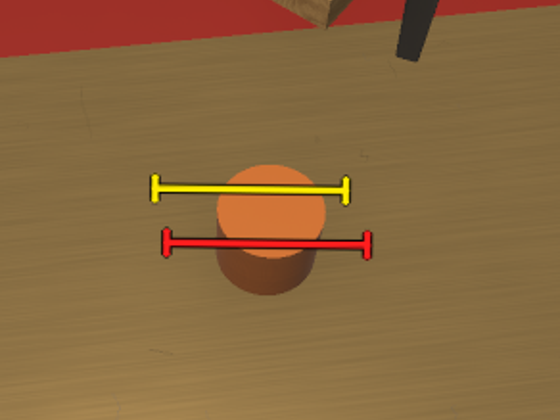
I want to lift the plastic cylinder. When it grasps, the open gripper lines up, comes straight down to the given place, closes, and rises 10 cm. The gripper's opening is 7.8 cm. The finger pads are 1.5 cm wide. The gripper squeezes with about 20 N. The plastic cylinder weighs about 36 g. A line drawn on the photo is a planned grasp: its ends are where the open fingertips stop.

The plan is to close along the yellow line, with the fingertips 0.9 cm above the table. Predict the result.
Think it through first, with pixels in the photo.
Open fingertips: [155, 188] and [345, 190]
Way in: clear.
The fingers overlap it by 2.2 cm from their tips.
They only catch its edge, so the first finger pushes it aside.
Answer: A finger catches its edge, and pushes it aside.
